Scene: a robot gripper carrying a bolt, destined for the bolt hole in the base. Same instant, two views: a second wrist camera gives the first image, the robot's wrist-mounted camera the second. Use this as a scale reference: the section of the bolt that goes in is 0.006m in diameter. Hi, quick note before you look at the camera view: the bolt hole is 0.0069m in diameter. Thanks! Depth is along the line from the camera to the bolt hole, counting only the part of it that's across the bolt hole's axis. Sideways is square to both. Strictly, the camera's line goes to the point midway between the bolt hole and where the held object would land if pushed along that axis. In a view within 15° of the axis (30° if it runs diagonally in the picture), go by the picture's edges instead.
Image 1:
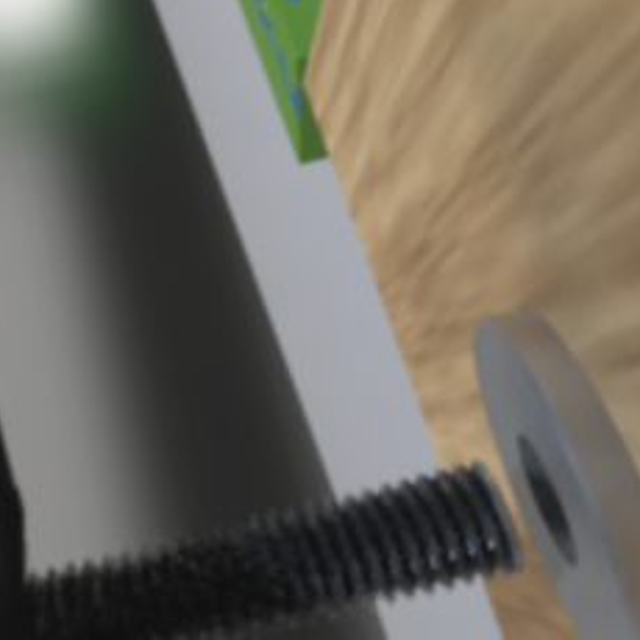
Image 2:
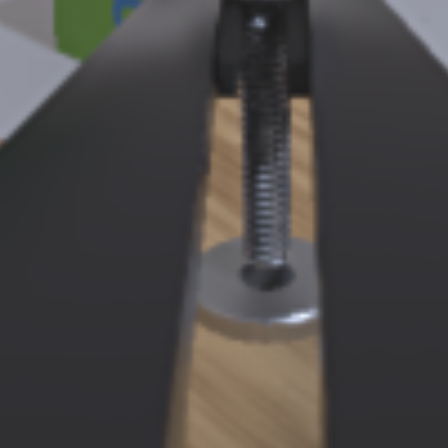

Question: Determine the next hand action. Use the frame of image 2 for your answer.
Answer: It's lined up and straight, so push it straight in.
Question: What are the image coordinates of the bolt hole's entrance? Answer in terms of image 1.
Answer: x=546, y=499
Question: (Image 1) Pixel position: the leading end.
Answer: x=501, y=513
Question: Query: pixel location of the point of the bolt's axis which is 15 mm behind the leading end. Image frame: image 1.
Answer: x=273, y=571
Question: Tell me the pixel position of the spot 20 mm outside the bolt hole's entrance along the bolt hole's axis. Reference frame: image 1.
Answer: x=243, y=575
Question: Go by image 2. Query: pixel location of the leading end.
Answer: x=266, y=255
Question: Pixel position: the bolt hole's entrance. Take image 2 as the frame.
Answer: x=266, y=274
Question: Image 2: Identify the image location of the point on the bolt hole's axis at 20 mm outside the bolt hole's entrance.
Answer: x=265, y=134
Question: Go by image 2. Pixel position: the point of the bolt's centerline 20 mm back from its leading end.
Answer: x=265, y=112
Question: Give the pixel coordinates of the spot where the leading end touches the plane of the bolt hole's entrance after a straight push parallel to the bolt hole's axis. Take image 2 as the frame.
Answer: x=266, y=275
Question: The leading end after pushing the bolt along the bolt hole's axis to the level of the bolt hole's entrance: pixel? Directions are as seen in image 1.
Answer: x=548, y=502
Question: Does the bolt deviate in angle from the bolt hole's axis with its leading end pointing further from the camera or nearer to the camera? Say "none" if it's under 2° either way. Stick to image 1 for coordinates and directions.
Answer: none
